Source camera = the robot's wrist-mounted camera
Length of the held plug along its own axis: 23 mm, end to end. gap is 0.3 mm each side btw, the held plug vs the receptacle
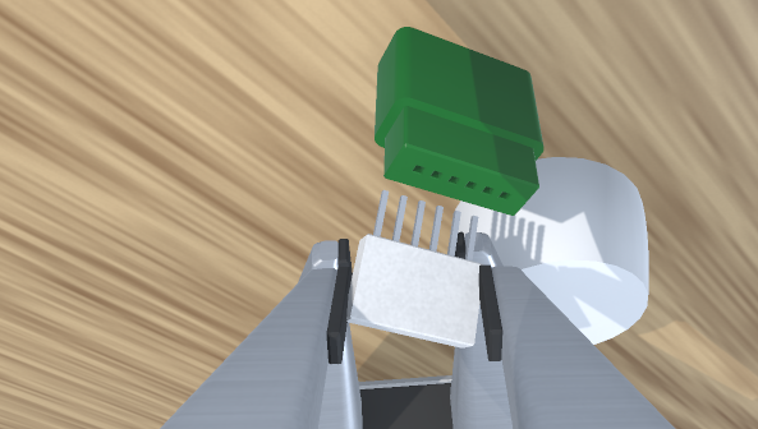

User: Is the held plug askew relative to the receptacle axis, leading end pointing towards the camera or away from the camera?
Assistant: towards
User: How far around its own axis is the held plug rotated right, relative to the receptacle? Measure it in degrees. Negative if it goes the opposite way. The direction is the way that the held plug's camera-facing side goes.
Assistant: -3
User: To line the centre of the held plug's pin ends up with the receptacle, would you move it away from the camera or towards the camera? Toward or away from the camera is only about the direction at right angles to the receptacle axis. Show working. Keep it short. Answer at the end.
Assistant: Leading end at [430, 204], receptacle at [462, 183]
Gap along the axis ≈ 2.9 mm
Pushed straight in, it lands at [430, 192]
Its miss has a component of 7.2 px away from the camera
Scale that way ≈ 3.59 px/mm
Offset = 7.2 / 3.59 = 2.0 mm
Answer: towards
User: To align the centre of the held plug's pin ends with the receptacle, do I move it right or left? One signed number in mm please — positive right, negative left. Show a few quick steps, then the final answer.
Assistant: Leading end at [430, 204], receptacle at [462, 183]
Gap along the axis ≈ 2.9 mm
Pushed straight in, it lands at [430, 192]
Its miss has a component of 32.5 px left
Scale that way ≈ 5.5 px/mm
Offset = 32.5 / 5.5 = 5.9 mm
Answer: +5.9
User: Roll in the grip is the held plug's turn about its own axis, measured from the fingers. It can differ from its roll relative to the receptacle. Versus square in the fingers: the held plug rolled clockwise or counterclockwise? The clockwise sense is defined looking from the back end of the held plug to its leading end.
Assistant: clockwise
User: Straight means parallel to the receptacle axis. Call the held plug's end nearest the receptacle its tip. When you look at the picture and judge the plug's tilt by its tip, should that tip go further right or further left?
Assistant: The tip should go further left.
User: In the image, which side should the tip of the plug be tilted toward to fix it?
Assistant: Left
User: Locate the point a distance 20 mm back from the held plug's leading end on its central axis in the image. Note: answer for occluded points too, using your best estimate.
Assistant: [412, 314]
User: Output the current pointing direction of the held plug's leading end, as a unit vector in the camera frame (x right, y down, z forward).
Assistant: [0.15, -0.90, 0.40]
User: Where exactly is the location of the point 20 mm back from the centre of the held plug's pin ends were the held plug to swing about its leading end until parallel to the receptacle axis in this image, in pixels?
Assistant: [433, 300]
